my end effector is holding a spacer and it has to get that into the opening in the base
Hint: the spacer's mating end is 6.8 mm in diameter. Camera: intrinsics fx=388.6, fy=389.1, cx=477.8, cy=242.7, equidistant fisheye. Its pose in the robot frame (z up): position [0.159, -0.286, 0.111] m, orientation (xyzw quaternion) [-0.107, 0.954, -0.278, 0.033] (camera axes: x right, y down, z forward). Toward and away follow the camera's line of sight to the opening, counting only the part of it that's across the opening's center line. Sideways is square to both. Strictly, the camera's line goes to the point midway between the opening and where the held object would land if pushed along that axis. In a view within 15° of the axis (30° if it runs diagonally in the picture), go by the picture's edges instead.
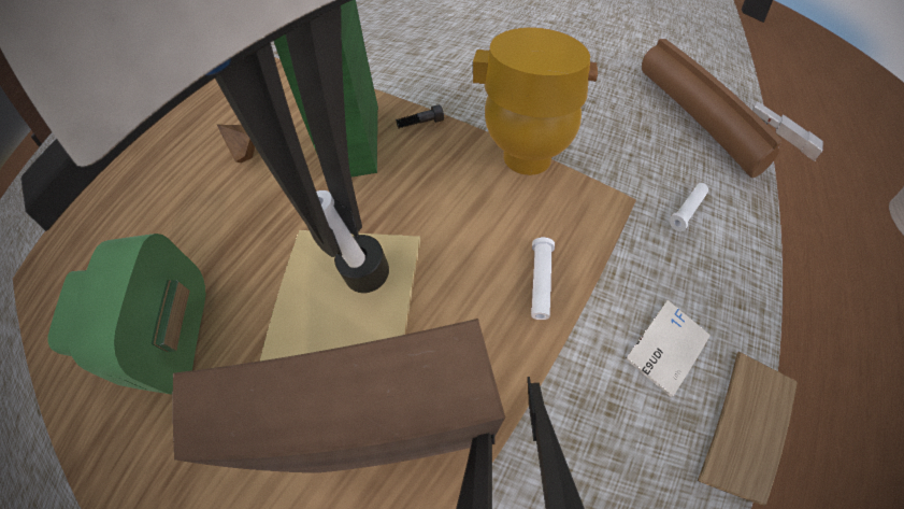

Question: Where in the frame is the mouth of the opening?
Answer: (357, 255)
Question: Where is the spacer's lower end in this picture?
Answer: (356, 259)
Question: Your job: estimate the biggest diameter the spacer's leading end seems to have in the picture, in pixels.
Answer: 19
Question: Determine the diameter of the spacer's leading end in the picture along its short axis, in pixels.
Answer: 15
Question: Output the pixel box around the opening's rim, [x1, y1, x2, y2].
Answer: [348, 247, 367, 263]
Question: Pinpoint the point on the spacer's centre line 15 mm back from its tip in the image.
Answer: (339, 235)
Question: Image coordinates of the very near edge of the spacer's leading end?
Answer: (359, 266)
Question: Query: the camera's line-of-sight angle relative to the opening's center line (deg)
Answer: 35
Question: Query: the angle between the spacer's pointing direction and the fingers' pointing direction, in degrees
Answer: 12
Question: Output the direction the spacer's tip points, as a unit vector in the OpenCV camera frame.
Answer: [0.12, 0.55, 0.83]
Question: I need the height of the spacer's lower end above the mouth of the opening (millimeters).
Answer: 7.0
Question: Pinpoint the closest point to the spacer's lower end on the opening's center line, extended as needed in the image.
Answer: (352, 245)
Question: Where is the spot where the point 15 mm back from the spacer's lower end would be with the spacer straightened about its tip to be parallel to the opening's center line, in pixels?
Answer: (343, 235)
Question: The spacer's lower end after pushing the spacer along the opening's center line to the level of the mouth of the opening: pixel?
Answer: (361, 268)
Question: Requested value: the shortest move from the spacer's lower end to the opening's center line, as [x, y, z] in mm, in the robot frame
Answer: [3.5, -5.2, 0.0]
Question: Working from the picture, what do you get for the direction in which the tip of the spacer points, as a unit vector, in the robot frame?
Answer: [-0.11, -0.01, -0.99]
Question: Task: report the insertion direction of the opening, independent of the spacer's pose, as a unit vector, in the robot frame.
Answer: [0.00, 0.00, -1.00]
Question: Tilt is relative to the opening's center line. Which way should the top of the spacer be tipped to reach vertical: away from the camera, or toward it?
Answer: toward
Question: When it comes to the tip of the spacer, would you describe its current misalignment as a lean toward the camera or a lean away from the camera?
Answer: Toward
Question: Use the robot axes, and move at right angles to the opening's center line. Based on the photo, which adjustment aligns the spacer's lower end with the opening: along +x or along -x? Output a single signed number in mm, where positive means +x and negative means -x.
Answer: +3.5
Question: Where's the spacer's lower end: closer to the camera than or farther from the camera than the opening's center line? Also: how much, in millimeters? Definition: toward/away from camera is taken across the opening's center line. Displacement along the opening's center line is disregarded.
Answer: 6.1 mm closer
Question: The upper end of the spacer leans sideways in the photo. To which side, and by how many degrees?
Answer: Left, 5°
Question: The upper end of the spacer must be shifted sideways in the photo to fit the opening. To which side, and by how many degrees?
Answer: Right, 5°
